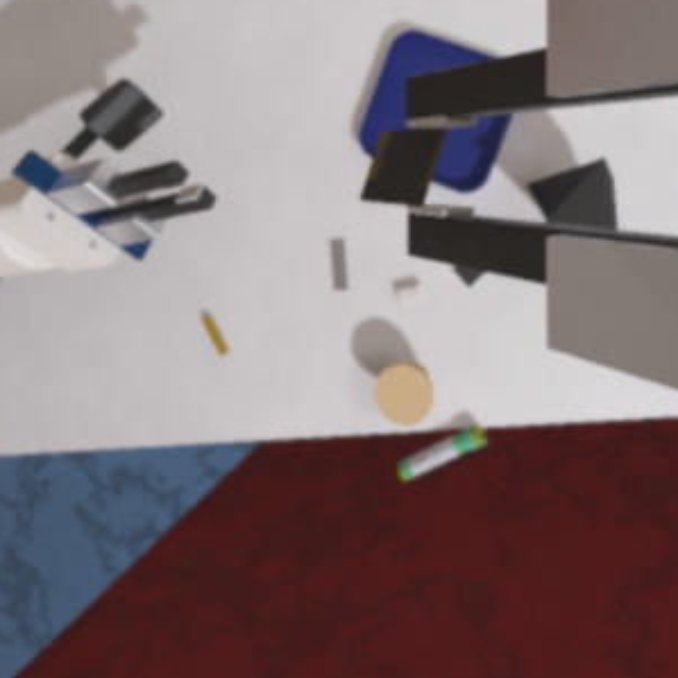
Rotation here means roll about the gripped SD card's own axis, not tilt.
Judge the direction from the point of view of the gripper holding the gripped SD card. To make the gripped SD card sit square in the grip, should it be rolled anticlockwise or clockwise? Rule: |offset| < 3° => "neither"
anticlockwise
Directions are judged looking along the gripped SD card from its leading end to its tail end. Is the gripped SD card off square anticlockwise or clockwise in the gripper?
anticlockwise
